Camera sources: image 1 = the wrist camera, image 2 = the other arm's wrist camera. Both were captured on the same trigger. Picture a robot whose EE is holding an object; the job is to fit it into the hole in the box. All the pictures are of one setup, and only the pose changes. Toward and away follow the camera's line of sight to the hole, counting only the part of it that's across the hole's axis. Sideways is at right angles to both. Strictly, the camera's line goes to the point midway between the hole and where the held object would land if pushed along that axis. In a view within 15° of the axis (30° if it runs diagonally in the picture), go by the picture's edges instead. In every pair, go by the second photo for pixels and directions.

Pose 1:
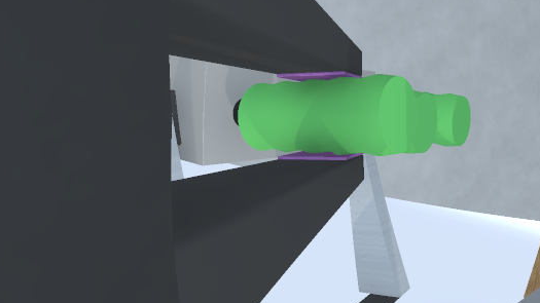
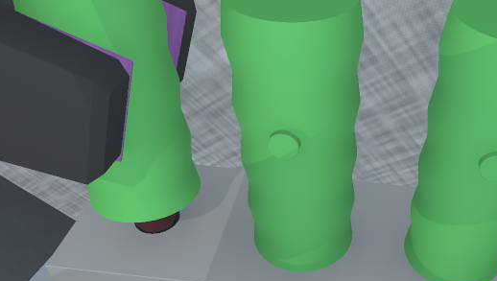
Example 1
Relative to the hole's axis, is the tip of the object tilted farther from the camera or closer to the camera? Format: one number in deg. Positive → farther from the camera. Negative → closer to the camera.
-4

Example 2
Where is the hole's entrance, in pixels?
(157, 217)

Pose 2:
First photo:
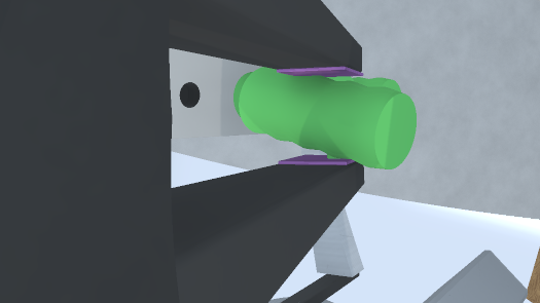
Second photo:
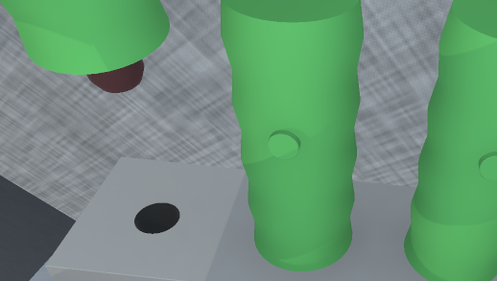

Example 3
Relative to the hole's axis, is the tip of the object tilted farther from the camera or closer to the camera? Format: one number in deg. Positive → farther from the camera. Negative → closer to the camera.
+6

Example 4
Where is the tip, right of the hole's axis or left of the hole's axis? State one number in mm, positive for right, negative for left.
+2

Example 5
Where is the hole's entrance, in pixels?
(157, 217)

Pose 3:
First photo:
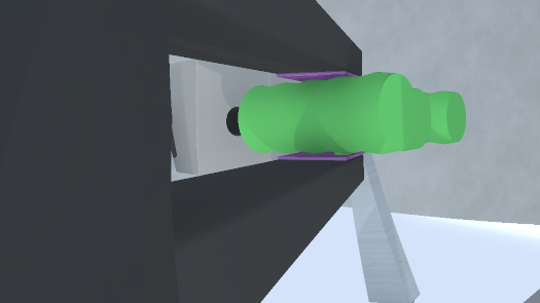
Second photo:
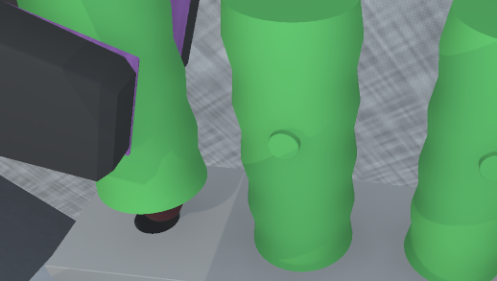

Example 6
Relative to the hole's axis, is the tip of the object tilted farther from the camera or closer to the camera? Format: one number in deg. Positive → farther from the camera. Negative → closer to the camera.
-1

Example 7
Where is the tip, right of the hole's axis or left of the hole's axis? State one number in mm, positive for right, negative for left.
+2

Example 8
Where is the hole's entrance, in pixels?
(157, 217)

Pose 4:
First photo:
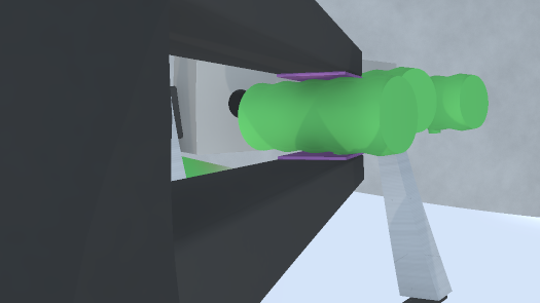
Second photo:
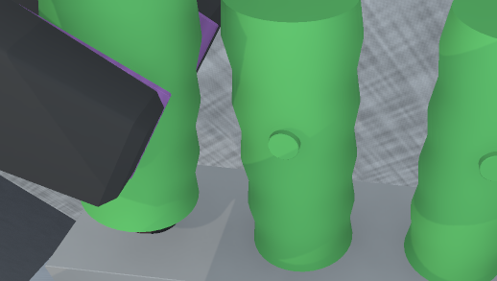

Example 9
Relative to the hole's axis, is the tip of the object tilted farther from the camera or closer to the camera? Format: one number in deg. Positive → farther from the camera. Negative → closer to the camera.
+7

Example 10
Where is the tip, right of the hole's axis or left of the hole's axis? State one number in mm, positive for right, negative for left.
-2

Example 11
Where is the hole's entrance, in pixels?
(157, 217)

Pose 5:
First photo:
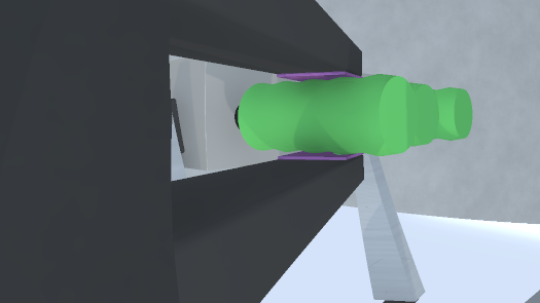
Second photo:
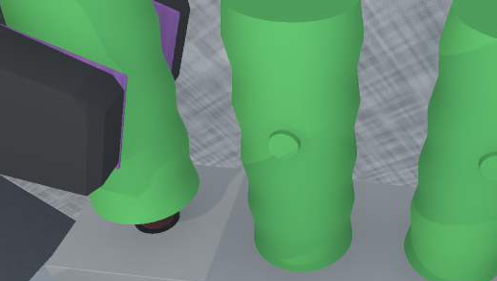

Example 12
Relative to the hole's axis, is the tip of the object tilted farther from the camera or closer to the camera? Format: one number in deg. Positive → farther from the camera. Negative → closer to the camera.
0

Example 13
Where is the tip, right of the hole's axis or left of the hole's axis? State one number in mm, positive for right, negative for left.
0

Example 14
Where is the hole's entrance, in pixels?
(157, 217)
